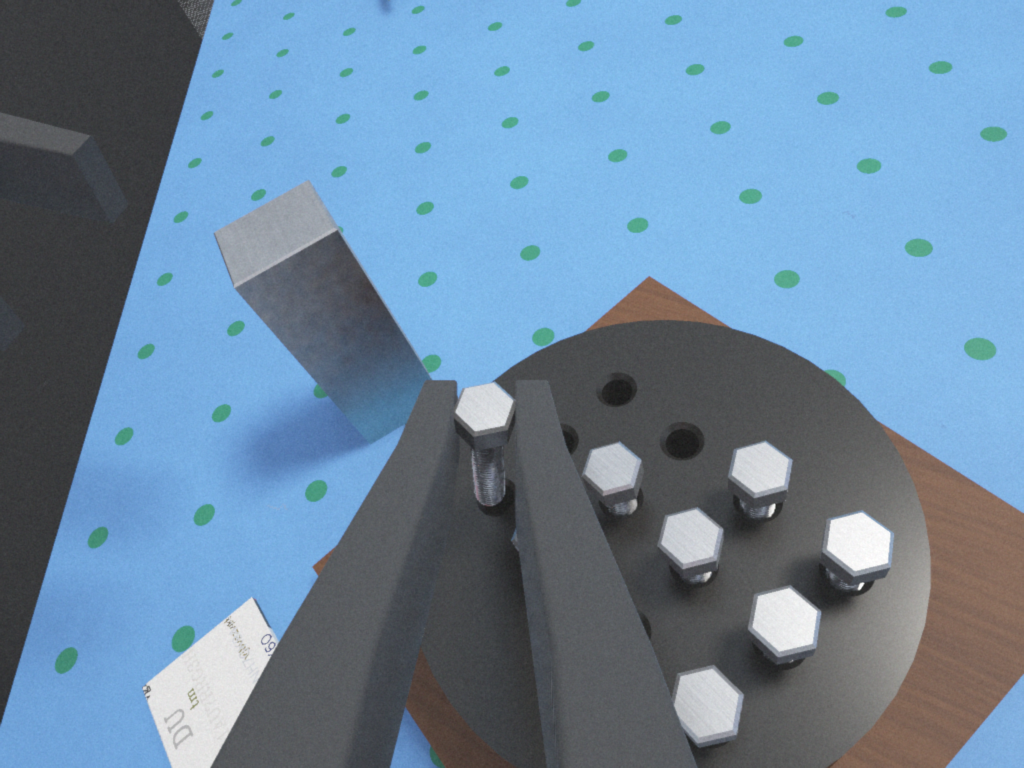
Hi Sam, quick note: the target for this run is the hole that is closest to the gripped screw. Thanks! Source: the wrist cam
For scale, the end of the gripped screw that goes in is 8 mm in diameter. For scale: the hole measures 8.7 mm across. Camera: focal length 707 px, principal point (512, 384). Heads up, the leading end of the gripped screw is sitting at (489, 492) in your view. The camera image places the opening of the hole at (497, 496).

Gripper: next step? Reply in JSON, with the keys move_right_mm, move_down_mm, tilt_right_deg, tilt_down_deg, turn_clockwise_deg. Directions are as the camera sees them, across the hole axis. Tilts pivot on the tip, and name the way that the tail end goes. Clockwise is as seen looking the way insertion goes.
{"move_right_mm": 1.2, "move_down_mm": 0.0, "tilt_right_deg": -14, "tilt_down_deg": -1, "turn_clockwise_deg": 0}
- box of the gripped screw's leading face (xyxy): [475, 479, 504, 506]
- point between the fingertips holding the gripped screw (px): (486, 419)
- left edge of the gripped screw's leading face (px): (475, 492)
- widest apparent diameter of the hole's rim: 33 px
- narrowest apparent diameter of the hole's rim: 28 px
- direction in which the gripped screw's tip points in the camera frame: [0.00, 0.55, 0.83]
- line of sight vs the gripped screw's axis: 25°
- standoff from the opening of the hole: 3 mm
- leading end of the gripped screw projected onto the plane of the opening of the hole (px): (492, 497)
